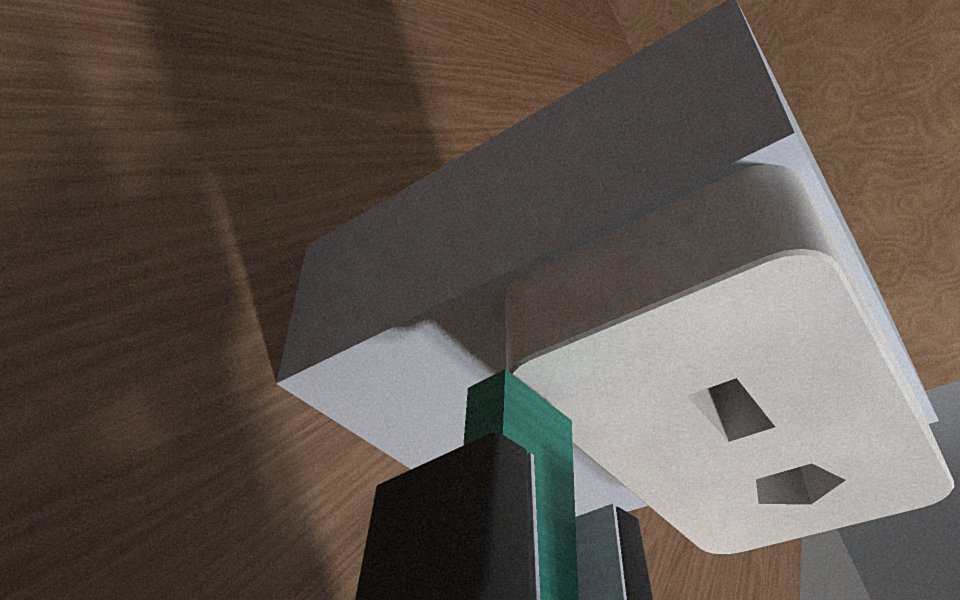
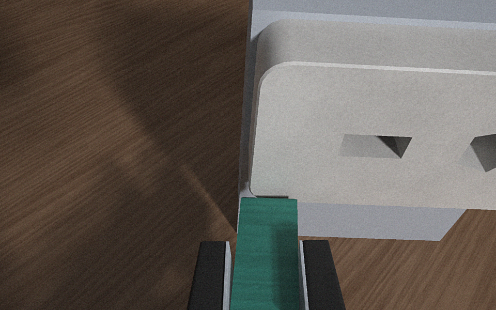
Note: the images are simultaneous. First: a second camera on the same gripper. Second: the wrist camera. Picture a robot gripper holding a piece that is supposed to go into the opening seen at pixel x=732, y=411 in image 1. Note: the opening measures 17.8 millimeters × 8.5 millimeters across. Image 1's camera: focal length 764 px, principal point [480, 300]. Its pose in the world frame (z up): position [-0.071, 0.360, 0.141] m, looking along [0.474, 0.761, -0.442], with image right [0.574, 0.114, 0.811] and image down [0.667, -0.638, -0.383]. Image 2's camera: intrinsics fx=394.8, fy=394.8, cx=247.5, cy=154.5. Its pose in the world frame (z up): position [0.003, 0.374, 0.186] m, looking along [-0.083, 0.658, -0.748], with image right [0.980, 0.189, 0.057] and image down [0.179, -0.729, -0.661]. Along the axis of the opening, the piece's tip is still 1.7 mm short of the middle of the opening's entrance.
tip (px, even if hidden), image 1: [520, 400]
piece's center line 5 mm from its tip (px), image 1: [520, 426]
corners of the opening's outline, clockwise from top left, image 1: [686, 395], [736, 378], [775, 427], [728, 442]
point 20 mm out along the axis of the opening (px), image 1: [760, 523]
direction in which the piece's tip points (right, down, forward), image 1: [0.05, -0.72, 0.69]
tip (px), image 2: [269, 203]
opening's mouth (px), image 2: [373, 146]
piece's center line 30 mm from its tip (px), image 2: [265, 299]
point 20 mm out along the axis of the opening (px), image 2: [391, 210]
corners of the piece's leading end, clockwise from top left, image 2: [243, 197], [294, 198], [293, 209], [244, 208]
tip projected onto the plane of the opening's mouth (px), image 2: [268, 199]
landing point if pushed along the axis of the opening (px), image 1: [520, 391]
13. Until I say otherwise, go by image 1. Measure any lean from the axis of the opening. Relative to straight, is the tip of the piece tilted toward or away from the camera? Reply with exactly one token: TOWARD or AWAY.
AWAY
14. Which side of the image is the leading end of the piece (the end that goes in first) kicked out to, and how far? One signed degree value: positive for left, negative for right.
-2°
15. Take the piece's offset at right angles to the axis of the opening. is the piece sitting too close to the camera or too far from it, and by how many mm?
too close to the camera, 13.4 mm
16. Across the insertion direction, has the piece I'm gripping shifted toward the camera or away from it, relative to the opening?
It has shifted toward the camera.
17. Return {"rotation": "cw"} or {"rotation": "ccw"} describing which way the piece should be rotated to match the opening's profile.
{"rotation": "cw"}
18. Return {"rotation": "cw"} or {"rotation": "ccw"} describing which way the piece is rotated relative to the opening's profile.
{"rotation": "ccw"}
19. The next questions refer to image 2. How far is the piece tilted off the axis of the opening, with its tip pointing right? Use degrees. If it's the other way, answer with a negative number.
3
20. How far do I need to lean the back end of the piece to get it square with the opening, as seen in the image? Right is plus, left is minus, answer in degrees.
3°
